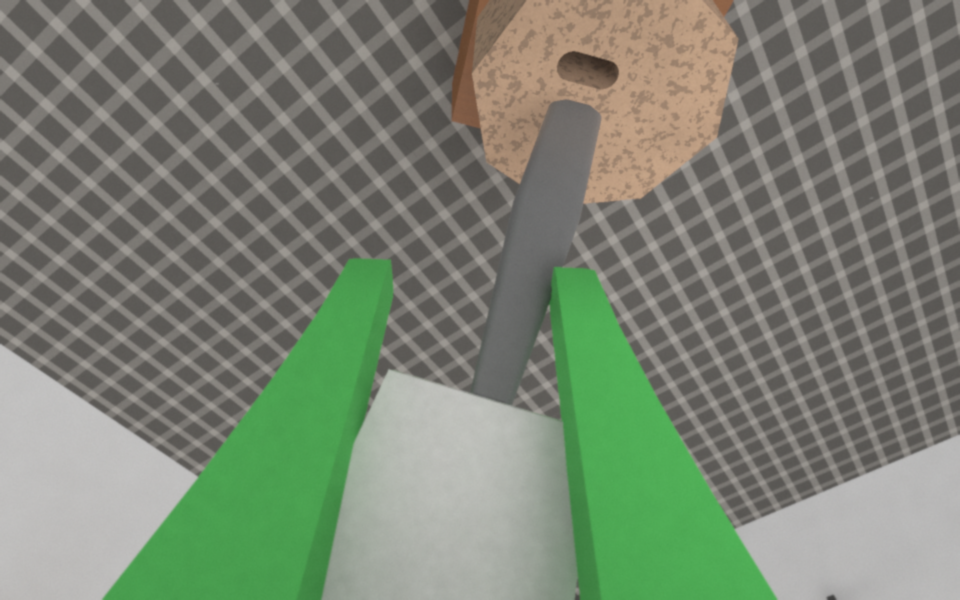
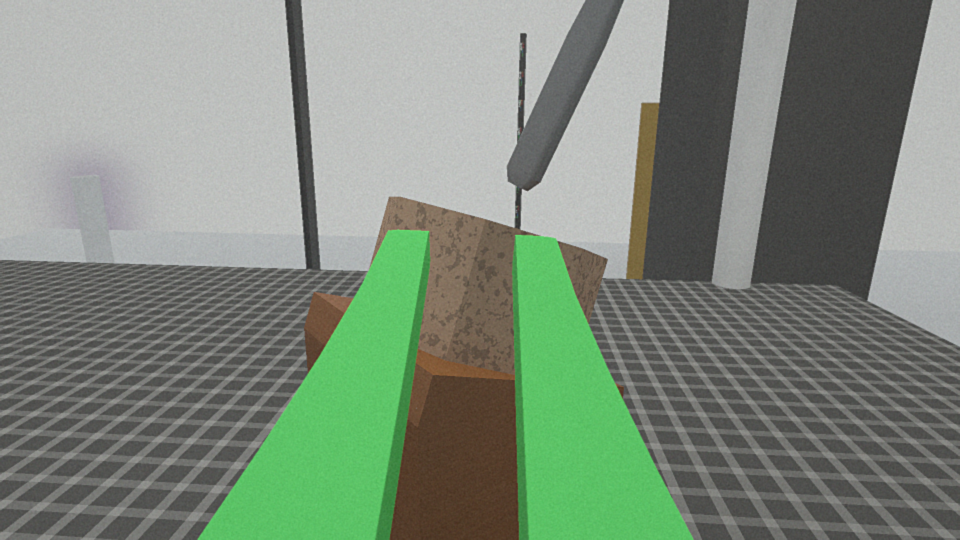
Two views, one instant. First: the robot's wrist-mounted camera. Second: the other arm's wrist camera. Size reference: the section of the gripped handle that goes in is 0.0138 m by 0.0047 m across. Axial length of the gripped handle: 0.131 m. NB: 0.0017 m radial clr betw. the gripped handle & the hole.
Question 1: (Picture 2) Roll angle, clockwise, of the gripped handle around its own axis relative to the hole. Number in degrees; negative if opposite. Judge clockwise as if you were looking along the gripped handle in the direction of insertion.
-7
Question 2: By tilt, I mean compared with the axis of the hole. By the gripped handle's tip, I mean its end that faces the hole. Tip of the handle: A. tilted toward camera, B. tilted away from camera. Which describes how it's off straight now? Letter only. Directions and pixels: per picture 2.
B
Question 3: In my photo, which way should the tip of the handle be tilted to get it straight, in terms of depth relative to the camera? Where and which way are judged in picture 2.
Toward the camera
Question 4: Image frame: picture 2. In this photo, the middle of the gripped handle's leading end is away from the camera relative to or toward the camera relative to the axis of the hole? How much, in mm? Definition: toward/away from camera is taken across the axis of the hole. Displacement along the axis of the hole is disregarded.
0 mm
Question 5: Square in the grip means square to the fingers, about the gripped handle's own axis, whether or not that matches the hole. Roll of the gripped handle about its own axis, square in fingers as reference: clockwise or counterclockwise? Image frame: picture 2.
Clockwise
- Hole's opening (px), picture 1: [587, 70]
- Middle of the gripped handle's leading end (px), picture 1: [576, 107]
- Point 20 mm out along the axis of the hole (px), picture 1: [596, 109]
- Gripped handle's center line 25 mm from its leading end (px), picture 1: [561, 158]
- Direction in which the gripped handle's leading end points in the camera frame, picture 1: [0.26, -0.71, 0.66]
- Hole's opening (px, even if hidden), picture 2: [489, 224]
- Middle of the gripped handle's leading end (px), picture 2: [517, 186]
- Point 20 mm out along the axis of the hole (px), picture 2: [508, 160]
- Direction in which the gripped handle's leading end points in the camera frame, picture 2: [-0.41, 0.88, 0.22]
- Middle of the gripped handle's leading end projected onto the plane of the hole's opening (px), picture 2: [505, 228]
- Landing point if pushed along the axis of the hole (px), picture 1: [572, 82]
